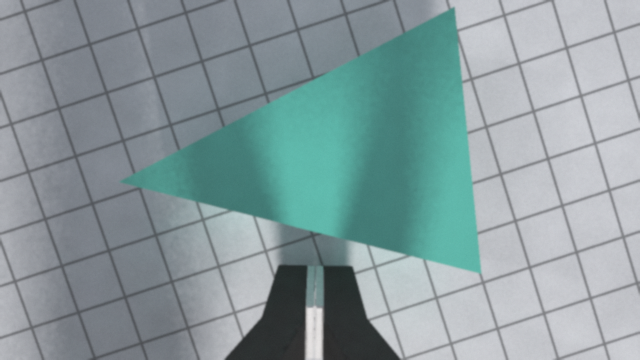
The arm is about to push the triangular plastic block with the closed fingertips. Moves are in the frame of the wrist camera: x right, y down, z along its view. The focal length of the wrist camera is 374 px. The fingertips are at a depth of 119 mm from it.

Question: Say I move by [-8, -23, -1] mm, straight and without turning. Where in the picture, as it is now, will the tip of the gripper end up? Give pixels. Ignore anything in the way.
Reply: [288, 216]

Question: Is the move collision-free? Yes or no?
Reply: No
